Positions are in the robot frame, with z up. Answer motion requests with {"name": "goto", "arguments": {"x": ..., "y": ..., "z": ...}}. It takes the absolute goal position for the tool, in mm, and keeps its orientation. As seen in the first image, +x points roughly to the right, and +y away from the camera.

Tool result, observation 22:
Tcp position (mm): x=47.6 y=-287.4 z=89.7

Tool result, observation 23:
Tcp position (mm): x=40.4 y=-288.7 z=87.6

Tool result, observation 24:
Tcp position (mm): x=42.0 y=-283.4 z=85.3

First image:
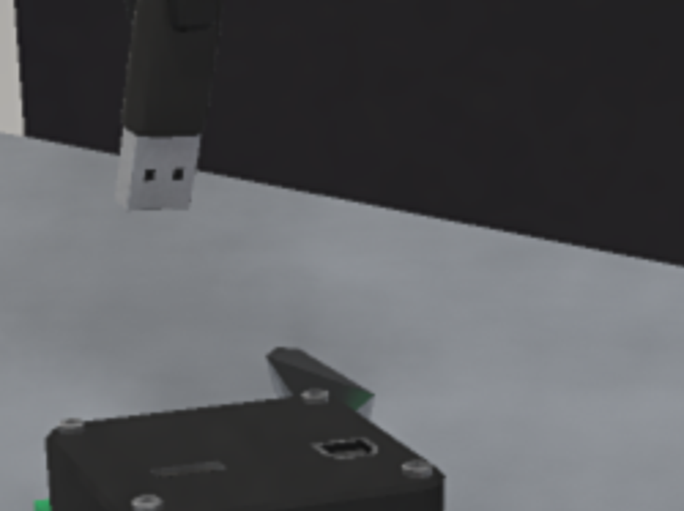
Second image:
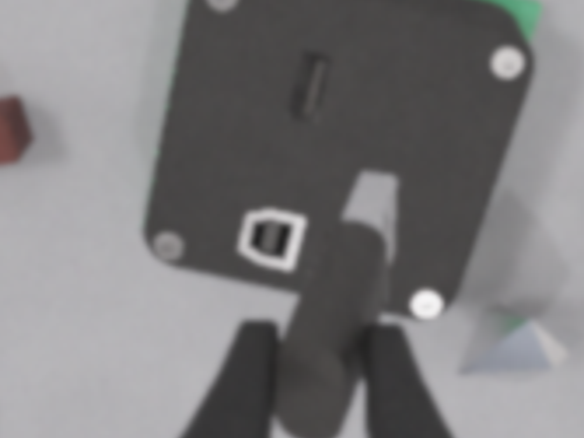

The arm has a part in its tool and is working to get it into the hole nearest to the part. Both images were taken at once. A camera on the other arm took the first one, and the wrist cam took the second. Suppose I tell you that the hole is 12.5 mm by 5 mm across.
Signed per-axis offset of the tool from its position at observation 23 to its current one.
x=1.6 y=5.3 z=-2.3
